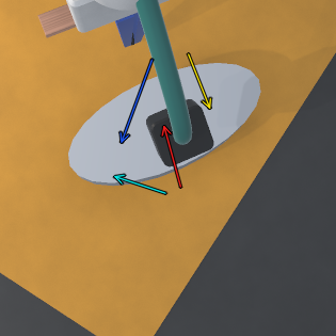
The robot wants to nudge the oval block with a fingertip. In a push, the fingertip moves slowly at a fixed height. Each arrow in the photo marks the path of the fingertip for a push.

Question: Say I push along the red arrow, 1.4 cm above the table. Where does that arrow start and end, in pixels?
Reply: From (180, 187) to (164, 126)

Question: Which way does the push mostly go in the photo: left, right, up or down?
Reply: up

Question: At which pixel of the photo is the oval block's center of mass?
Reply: (164, 125)

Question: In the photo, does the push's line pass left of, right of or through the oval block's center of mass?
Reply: Through it

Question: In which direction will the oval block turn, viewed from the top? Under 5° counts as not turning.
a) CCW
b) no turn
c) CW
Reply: b
